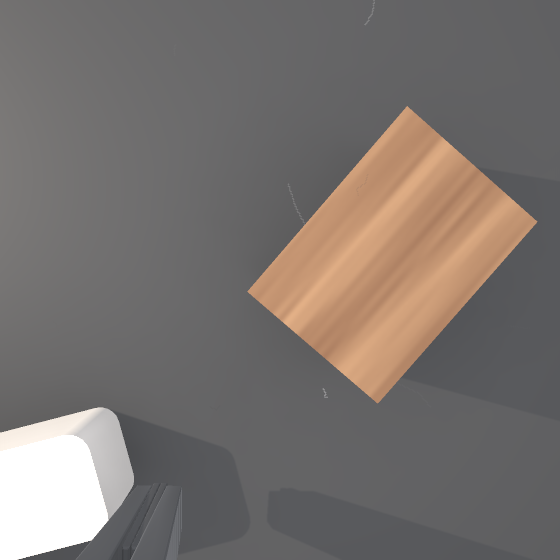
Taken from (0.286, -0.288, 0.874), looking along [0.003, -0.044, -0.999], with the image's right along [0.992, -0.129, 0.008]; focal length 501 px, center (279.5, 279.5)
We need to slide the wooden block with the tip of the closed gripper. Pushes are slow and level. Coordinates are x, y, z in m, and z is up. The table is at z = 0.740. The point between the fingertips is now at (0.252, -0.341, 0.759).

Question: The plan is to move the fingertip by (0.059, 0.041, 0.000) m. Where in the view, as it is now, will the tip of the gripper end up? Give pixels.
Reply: (387, 295)

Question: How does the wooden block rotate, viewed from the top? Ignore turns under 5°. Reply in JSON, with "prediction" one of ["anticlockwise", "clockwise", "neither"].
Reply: {"prediction": "anticlockwise"}
